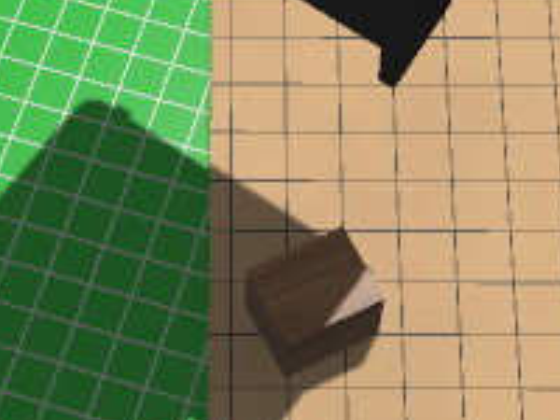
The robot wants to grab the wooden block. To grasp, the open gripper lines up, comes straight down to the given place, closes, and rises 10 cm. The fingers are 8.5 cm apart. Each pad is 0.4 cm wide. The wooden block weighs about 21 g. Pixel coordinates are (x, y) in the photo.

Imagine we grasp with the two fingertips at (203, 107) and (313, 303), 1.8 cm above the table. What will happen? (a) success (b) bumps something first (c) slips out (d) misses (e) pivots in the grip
b
